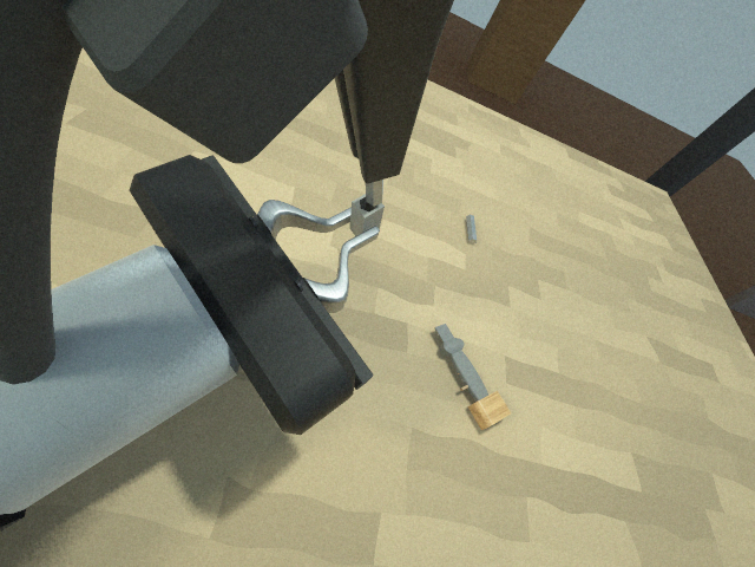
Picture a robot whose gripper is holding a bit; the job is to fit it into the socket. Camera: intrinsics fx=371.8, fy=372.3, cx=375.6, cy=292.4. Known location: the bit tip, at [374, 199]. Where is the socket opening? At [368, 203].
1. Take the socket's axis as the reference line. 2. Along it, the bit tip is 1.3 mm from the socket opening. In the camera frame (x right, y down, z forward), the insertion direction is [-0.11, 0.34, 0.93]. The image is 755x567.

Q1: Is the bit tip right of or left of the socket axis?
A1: right
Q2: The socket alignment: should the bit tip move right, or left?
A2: left
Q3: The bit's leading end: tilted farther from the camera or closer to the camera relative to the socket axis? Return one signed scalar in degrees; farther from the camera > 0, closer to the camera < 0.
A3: -2.2
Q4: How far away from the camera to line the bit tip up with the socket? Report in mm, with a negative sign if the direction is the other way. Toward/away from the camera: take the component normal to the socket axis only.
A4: -2
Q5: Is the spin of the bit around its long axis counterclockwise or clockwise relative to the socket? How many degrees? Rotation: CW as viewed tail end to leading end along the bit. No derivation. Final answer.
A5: clockwise, 13.9°
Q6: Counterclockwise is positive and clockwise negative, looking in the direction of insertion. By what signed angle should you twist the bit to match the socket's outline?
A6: +13.9°
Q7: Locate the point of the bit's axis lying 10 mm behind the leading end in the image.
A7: [374, 184]
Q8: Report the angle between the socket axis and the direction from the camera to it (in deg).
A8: 33.8°
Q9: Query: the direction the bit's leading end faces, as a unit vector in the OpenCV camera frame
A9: [0.01, 0.39, 0.92]
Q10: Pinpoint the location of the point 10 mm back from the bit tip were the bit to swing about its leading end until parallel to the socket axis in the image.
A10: [377, 185]
